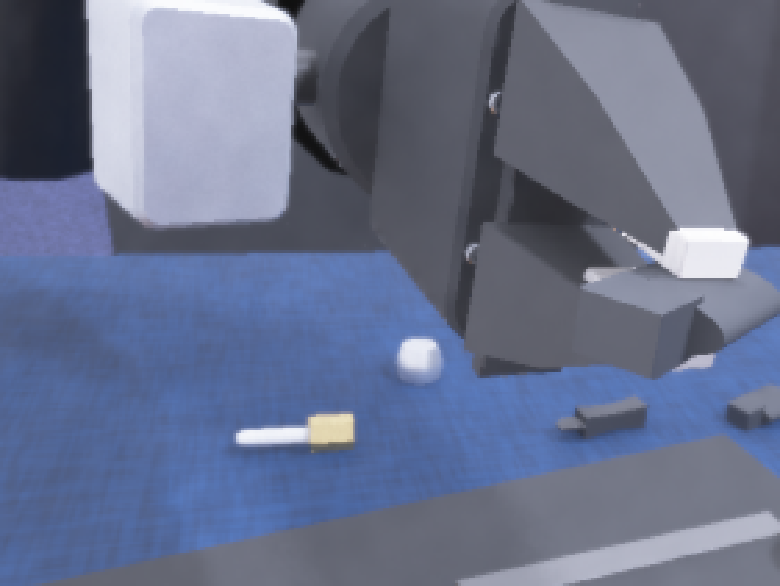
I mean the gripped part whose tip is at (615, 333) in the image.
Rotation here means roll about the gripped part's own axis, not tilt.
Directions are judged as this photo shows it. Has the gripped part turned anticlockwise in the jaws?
yes
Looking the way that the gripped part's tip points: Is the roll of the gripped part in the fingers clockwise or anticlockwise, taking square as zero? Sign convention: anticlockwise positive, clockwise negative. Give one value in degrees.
-5
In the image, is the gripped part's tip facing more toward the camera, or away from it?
toward
